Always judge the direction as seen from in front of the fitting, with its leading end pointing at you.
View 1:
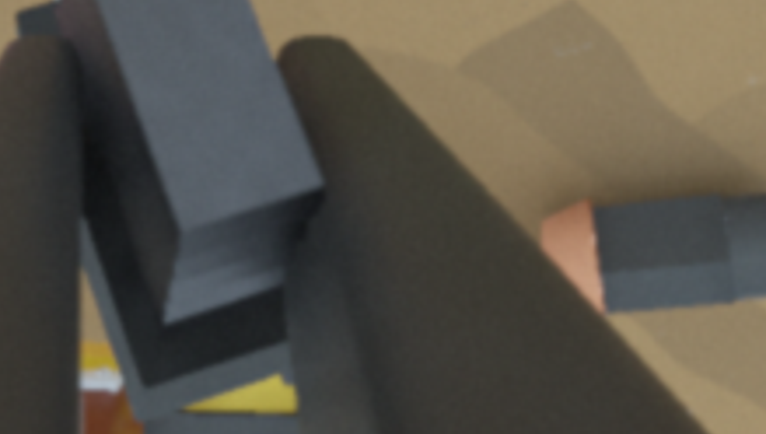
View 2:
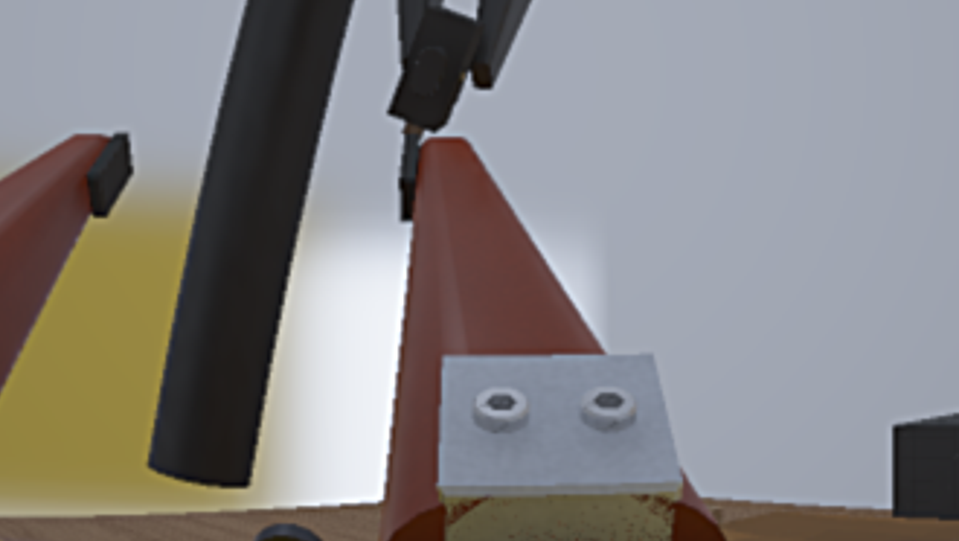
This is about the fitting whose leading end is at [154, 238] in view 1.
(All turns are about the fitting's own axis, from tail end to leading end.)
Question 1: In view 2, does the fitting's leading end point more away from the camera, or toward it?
toward
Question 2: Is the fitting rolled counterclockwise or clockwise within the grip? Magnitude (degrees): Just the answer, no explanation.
18.6° clockwise
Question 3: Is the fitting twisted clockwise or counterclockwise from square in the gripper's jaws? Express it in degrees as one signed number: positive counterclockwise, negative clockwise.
-18.6
